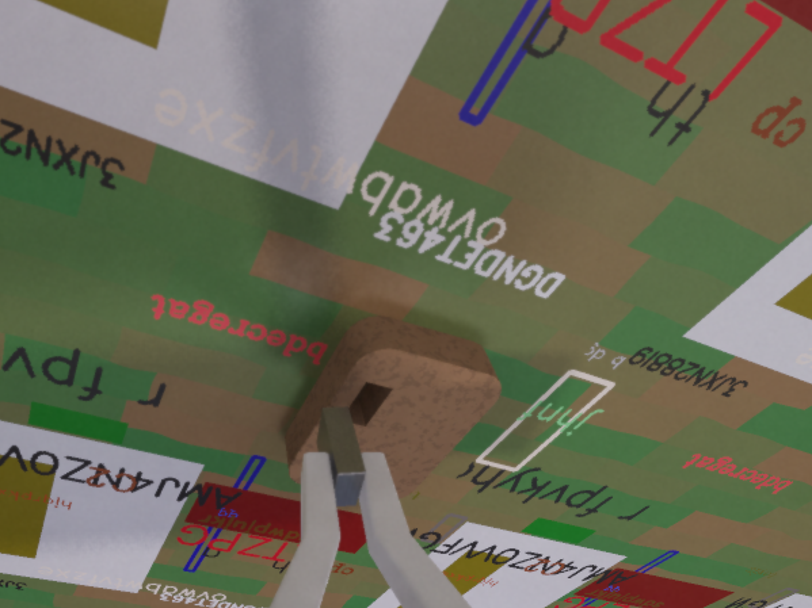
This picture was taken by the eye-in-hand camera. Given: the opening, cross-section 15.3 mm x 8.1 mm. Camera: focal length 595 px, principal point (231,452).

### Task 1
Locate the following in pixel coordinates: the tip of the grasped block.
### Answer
(331,424)

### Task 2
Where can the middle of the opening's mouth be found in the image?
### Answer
(365,405)

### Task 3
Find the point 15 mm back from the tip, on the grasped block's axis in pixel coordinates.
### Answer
(342,468)

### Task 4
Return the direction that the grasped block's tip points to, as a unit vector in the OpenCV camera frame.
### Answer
[-0.07, -0.77, 0.63]

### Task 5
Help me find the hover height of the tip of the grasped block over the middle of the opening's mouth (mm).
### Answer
5.2

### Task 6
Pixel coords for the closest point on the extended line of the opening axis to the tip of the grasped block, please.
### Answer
(369,418)

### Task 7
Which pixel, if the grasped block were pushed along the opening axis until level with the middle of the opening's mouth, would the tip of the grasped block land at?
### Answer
(329,410)

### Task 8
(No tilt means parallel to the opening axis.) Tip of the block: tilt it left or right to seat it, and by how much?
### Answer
Right by 2°

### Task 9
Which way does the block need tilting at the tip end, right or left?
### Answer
Right

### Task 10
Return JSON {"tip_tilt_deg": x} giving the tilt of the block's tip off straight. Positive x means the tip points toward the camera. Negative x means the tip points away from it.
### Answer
{"tip_tilt_deg": 3}

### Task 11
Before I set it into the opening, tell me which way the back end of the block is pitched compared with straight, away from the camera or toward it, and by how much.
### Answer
Away from the camera by 3°

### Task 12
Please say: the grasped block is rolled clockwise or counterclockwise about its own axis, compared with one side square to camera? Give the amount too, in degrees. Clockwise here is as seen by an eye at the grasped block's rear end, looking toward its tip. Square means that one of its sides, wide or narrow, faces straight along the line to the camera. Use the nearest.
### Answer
16 degrees clockwise

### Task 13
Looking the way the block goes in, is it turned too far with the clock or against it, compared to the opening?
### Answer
Against it

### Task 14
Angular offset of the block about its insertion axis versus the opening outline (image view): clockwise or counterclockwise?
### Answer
counterclockwise

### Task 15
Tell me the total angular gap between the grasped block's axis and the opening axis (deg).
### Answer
3

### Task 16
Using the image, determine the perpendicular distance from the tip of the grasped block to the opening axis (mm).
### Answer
10.0
